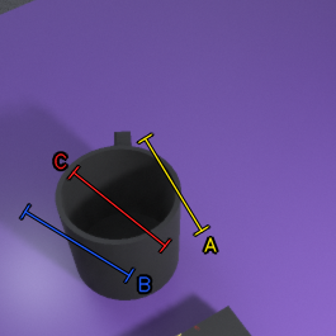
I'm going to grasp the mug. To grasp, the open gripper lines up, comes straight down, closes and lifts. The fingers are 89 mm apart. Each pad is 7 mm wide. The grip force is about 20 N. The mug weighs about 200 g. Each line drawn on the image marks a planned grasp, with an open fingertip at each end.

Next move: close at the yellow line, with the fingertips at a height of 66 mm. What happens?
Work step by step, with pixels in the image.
Open fingertips: [145, 138] and [201, 230]
Way in: clear.
The fingers overlap it by 11 mm from their tips.
They only catch its edge, so the first finger pushes it aside.
Answer: A finger catches its edge, and pushes it aside.
